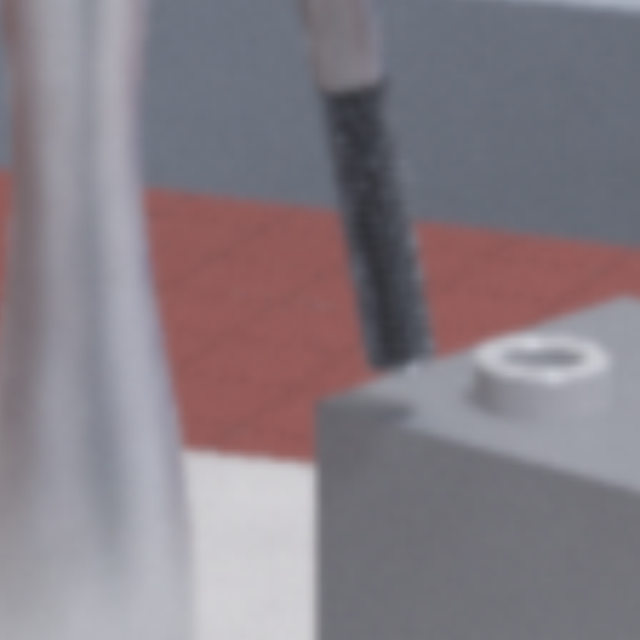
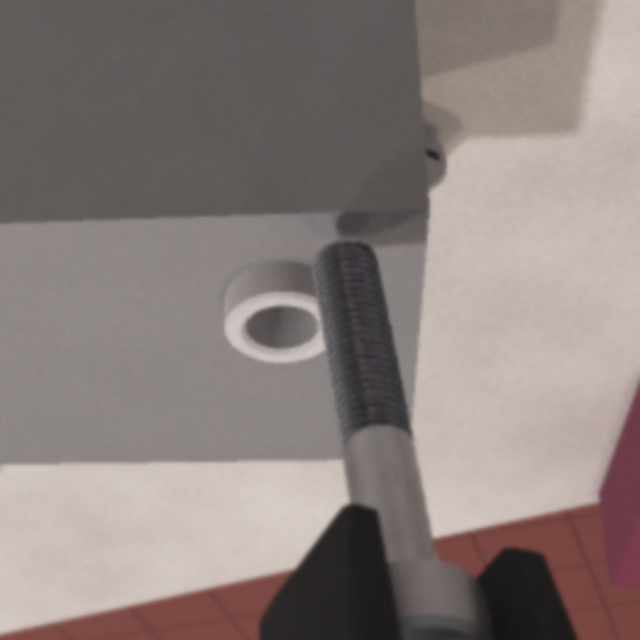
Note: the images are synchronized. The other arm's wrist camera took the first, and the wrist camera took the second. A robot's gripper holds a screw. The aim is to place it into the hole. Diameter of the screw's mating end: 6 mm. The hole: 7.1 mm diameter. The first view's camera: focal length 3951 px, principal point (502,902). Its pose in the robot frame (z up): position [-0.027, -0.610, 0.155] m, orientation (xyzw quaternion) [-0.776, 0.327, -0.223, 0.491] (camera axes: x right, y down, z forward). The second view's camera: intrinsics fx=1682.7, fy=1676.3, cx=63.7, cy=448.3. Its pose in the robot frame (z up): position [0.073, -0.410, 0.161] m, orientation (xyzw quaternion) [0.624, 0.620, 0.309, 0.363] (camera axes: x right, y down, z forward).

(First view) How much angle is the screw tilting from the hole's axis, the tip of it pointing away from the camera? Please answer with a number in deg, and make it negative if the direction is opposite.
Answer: 5

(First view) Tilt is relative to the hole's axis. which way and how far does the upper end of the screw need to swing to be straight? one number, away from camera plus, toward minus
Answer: +5°

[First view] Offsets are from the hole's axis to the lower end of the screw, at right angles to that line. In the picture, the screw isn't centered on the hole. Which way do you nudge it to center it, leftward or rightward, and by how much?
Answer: Rightward, 11.3 mm

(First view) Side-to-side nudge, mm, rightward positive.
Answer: 11.3 mm

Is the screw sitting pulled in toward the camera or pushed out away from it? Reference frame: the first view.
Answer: Pulled in toward the camera, 4.9 mm.

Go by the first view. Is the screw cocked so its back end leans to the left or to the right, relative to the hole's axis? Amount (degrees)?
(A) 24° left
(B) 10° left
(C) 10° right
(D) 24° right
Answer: B

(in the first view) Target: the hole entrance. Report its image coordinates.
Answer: (541,354)

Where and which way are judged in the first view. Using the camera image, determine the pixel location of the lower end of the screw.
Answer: (401,360)

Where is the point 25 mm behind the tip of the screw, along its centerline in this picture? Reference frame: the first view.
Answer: (348,59)

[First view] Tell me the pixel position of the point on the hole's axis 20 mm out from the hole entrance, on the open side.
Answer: (548,110)

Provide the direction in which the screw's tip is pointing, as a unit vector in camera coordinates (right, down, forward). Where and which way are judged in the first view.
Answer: [0.15, 0.86, 0.49]

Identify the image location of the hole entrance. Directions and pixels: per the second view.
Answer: (282,331)

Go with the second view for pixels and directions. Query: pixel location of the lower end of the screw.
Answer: (344,262)

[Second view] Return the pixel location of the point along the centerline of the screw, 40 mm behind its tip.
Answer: (406,610)

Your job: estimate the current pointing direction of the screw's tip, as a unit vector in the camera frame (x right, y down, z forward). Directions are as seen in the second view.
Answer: [0.00, -0.72, 0.69]

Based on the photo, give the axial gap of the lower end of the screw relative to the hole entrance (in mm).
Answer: 0.7 mm

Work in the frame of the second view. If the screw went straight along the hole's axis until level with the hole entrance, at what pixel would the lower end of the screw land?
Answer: (344,256)

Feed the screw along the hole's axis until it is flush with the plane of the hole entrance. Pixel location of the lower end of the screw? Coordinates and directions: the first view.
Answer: (401,369)

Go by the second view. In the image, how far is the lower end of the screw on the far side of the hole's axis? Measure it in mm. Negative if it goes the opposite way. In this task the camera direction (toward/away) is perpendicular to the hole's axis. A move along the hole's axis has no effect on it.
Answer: -10.8

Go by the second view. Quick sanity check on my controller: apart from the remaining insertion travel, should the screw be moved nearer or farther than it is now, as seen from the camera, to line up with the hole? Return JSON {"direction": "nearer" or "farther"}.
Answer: {"direction": "farther"}
